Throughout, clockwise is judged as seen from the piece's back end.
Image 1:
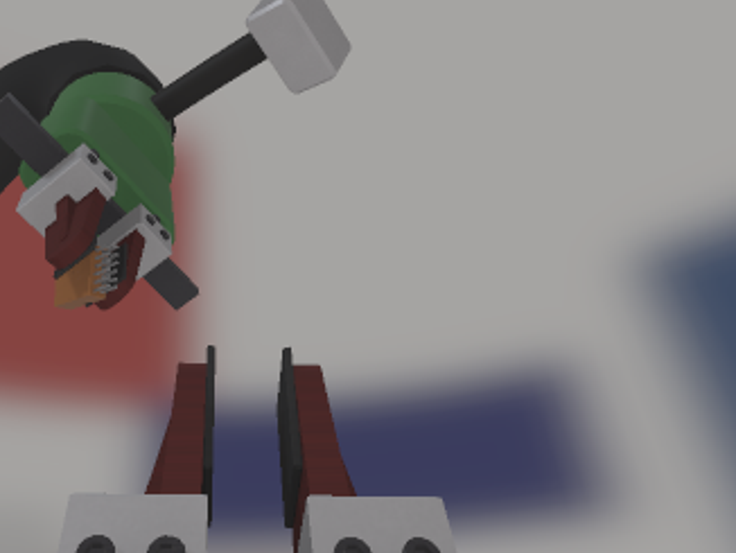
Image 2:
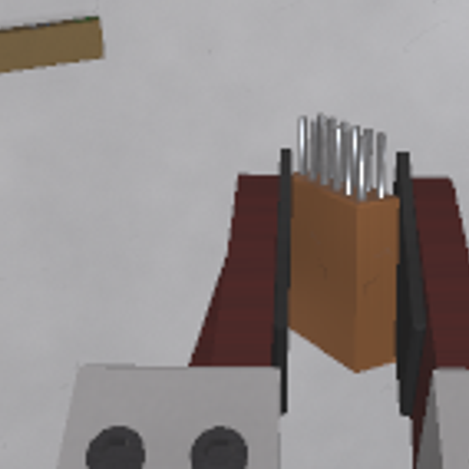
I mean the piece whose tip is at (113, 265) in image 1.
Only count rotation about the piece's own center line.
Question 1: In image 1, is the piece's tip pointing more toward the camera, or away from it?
toward
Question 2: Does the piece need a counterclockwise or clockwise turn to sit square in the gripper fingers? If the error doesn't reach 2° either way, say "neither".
counterclockwise
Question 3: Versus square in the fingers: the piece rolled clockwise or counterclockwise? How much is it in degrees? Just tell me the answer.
clockwise, 31°
